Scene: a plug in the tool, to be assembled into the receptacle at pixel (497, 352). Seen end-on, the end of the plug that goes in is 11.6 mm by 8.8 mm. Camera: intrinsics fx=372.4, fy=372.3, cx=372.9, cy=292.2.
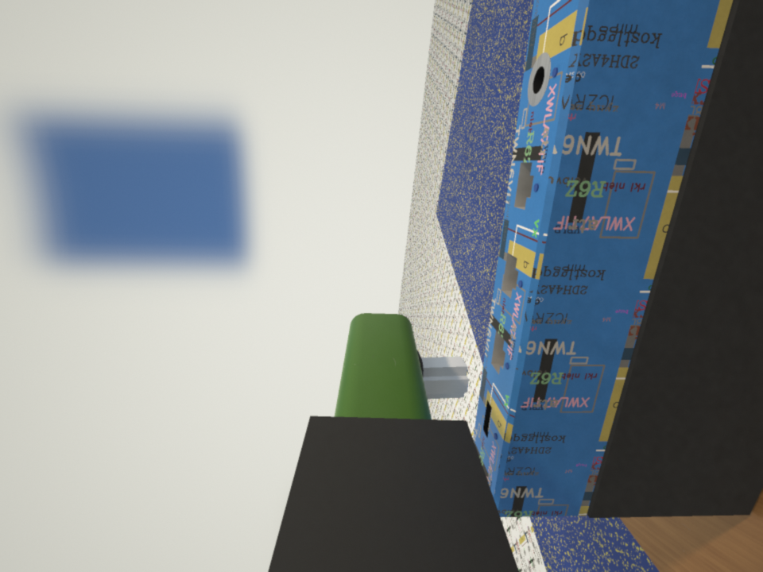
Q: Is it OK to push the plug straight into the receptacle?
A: No. Swing the plug's tail end 3 degrees farther from the camera, pivoting on its tip. Shift the plug 8 mm up in the image and 5 mm closer to the camera. Then push it straight in.

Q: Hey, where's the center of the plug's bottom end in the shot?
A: [462, 376]

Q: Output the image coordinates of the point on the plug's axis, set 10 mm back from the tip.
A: [433, 377]

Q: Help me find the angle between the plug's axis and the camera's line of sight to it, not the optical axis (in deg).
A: 71 degrees

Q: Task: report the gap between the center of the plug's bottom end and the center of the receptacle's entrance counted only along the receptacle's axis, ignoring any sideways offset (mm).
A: 10 mm

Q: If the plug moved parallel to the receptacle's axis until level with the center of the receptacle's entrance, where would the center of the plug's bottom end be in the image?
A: [493, 376]
